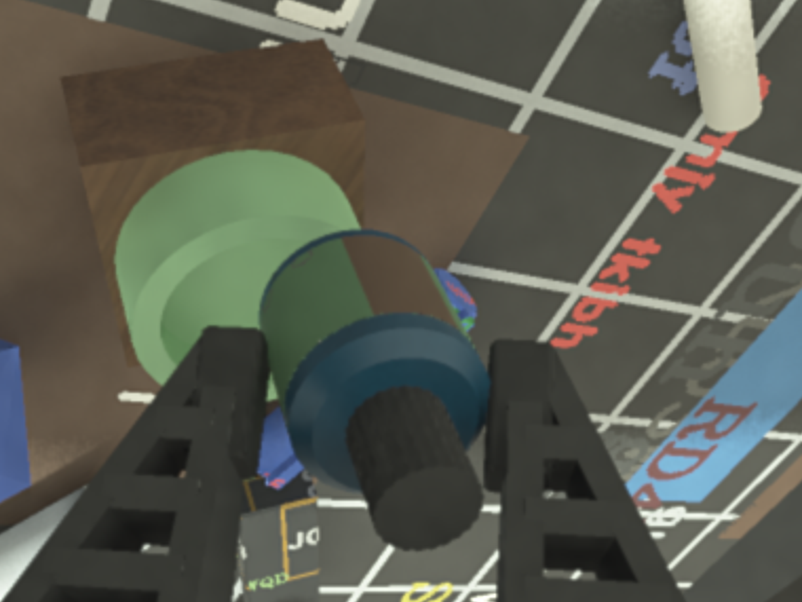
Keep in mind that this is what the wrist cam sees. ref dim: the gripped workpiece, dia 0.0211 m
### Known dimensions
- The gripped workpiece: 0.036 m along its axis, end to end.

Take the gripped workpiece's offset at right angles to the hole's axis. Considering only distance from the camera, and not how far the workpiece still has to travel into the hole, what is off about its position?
It is too close to the camera
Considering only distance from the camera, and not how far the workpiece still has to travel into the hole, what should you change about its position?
Move it farther from the camera
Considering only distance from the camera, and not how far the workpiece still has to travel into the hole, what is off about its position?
It is too close to the camera
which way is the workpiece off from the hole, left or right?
right
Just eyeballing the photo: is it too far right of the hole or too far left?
It's too far right.
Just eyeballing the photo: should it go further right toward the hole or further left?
It should go further left.
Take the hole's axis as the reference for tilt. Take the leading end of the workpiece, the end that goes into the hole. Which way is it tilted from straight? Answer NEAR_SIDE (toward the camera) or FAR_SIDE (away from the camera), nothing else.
FAR_SIDE
